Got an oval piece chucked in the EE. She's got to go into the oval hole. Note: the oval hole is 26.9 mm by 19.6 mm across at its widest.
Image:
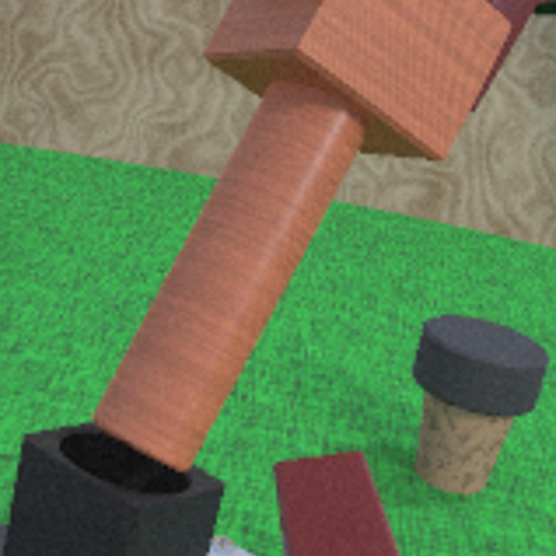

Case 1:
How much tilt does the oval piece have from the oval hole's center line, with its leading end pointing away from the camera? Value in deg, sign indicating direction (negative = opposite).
-19.0
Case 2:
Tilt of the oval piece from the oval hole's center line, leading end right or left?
left
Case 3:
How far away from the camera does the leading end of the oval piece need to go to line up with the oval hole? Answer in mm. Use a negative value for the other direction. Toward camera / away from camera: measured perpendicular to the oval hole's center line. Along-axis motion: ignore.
2
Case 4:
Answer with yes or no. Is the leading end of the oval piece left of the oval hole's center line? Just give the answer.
no
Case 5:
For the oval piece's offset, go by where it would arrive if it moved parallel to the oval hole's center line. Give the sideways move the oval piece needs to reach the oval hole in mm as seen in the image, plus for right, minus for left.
-2 mm
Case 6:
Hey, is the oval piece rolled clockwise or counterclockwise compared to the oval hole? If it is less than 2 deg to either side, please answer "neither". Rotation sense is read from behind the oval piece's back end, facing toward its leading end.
clockwise
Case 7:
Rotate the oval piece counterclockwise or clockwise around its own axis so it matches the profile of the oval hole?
counterclockwise
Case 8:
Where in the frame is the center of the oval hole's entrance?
[123, 459]
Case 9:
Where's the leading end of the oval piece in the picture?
[137, 446]
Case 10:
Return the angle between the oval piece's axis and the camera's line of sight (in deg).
86.8
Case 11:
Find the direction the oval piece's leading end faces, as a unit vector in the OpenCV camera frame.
[-0.47, 0.88, 0.11]
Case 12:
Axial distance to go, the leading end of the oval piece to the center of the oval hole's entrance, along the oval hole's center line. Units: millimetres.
4 mm
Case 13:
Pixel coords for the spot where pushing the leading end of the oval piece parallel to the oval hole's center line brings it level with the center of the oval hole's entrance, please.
[133, 465]
